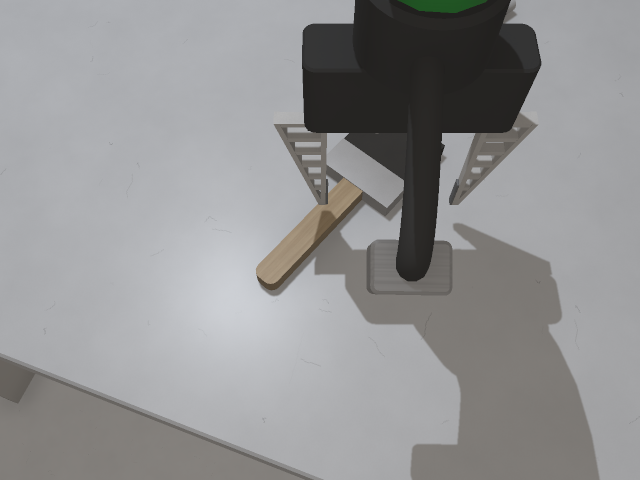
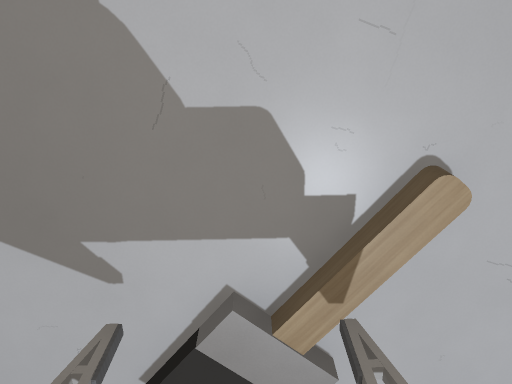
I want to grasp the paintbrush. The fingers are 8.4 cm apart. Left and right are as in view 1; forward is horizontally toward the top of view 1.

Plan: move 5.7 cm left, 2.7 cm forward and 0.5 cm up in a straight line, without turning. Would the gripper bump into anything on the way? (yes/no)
no
